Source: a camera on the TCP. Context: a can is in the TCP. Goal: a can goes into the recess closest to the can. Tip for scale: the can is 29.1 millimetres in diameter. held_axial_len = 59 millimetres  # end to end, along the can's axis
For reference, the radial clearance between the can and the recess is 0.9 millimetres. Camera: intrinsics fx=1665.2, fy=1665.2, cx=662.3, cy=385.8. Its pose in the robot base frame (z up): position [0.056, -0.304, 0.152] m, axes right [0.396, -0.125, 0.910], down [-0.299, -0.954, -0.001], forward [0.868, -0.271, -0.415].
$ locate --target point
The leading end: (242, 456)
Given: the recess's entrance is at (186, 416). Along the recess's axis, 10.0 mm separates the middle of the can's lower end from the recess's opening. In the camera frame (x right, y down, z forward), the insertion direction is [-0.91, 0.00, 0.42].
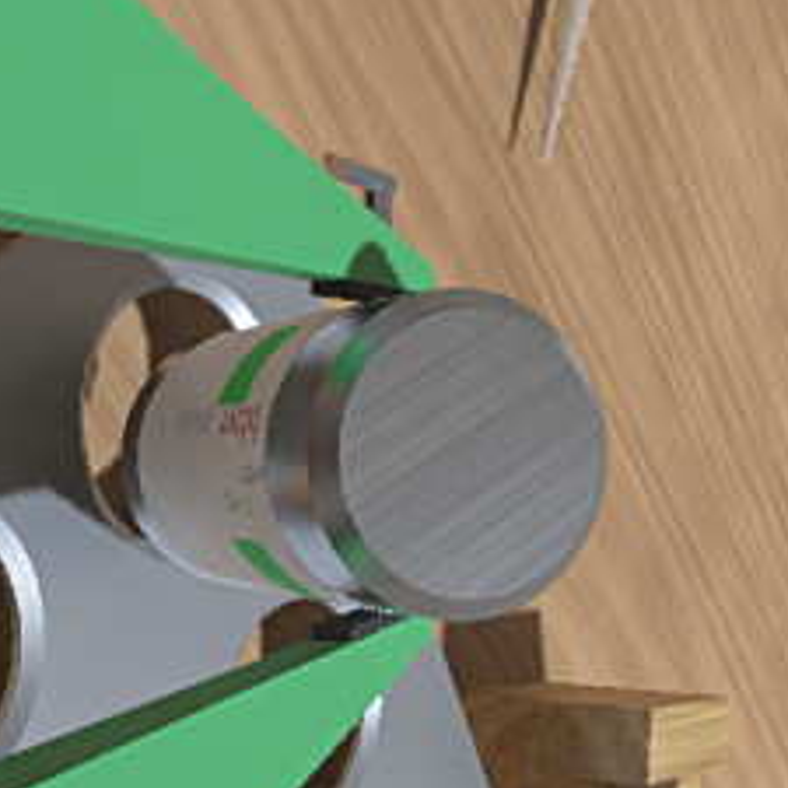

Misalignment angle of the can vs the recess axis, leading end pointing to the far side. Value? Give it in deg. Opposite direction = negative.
32
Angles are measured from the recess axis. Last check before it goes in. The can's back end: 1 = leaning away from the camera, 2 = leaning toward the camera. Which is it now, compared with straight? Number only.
2
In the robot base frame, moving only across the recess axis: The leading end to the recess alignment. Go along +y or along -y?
+y
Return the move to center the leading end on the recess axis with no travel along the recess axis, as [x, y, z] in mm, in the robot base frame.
[3.3, 3.8, 0.0]
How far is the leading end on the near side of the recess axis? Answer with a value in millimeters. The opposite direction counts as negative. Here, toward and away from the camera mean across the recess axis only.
1.8
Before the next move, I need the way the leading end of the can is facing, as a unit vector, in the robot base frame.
[0.50, -0.20, -0.85]
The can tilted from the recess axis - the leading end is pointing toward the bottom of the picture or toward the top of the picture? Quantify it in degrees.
down, 1°
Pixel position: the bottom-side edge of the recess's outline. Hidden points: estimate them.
(183, 545)
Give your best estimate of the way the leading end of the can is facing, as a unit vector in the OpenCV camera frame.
[-0.55, 0.04, 0.83]
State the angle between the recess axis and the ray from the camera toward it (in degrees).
50°
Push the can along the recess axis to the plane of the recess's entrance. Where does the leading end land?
(174, 455)
